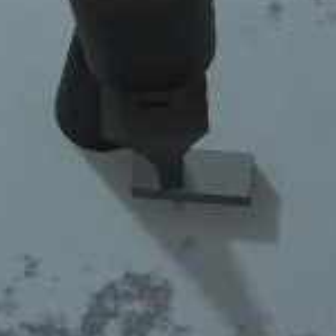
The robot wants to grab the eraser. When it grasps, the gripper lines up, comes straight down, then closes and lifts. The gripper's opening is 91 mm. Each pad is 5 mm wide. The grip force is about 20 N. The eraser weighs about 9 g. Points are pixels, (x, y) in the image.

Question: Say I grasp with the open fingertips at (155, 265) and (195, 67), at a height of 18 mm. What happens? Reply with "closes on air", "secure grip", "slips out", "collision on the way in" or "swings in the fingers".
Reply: closes on air
